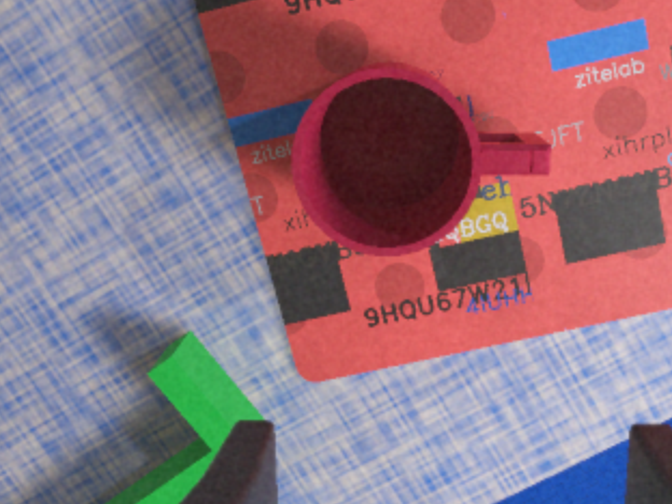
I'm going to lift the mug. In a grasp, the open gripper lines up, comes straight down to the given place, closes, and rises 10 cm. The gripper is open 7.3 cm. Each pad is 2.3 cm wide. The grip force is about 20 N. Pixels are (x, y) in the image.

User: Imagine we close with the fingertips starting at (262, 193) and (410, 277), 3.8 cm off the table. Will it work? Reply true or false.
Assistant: false
